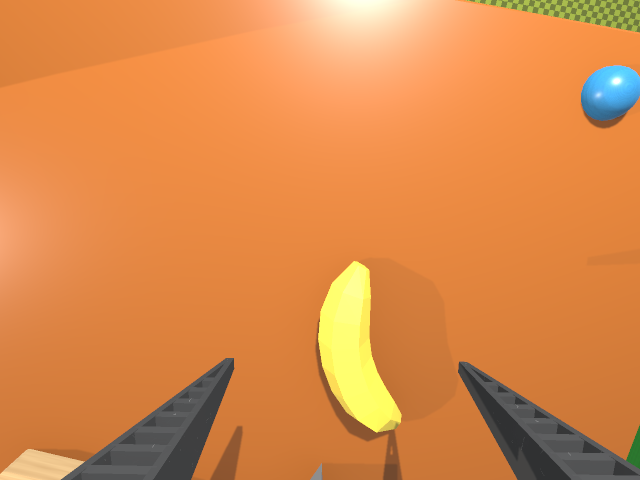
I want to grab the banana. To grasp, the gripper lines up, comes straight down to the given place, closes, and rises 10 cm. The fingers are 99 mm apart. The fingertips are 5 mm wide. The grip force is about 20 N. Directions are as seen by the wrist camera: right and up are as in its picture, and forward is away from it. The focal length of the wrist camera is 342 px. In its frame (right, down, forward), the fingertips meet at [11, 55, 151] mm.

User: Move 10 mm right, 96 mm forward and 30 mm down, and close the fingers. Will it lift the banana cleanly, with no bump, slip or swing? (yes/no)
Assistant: yes
